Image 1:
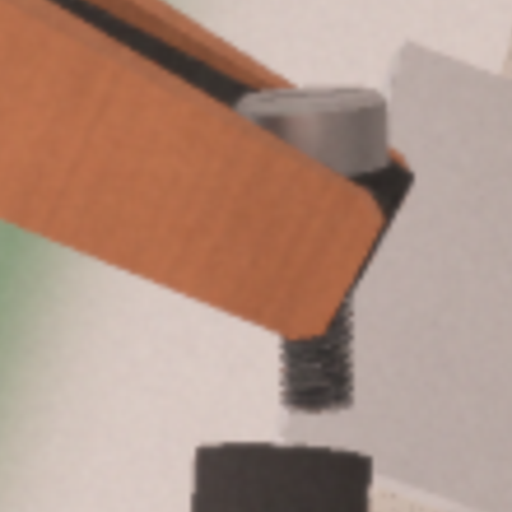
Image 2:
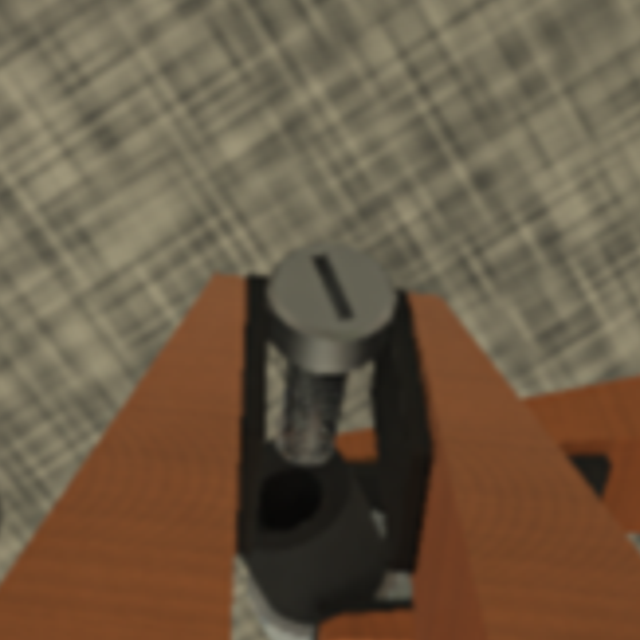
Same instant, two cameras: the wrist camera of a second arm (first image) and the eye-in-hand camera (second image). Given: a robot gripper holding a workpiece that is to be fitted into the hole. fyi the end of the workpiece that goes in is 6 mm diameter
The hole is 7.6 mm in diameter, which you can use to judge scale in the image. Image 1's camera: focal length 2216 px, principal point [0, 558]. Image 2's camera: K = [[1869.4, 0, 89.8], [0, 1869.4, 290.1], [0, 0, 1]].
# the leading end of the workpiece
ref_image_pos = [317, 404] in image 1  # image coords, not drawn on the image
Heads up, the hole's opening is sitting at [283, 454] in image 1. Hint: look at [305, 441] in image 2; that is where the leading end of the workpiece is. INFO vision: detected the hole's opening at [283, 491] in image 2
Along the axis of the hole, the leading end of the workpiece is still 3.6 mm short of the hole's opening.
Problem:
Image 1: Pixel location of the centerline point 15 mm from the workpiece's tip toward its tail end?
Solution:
[312, 213]
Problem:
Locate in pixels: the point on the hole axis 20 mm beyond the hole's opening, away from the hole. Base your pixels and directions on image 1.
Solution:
[299, 207]
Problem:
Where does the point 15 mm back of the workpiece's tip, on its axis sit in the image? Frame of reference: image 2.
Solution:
[321, 348]
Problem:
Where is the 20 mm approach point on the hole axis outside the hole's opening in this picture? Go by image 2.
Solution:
[217, 368]
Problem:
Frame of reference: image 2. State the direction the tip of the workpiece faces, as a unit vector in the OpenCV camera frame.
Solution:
[-0.01, 0.64, 0.77]
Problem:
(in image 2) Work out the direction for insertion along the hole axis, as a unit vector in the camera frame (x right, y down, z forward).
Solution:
[0.37, 0.64, 0.67]
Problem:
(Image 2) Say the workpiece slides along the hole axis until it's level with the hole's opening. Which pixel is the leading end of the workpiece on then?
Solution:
[315, 463]
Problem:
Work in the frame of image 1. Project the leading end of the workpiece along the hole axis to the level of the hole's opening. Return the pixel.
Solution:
[314, 450]
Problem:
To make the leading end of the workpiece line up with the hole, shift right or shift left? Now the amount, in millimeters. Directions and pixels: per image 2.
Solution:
4 mm left
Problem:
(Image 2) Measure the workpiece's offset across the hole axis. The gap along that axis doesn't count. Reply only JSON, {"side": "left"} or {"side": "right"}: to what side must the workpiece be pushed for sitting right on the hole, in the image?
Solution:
{"side": "left"}
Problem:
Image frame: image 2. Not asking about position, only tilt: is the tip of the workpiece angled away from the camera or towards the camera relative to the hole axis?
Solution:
away
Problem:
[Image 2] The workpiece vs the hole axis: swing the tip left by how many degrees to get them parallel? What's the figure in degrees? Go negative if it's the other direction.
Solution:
-20.3
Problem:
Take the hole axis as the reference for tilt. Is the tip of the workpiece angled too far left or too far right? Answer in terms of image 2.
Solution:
Too far left
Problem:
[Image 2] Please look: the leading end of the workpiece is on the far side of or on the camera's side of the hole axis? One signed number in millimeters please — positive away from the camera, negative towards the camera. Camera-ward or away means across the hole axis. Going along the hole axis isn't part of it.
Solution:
1
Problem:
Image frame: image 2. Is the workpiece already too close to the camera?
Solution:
No
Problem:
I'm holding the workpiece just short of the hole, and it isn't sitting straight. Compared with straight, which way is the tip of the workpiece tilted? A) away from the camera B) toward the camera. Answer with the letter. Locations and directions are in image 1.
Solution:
A
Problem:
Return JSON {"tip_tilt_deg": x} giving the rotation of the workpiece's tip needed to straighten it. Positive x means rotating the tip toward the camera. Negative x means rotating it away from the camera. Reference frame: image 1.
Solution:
{"tip_tilt_deg": 22.5}
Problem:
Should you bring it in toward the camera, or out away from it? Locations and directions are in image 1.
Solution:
Out away from it
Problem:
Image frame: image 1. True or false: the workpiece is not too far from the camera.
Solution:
True
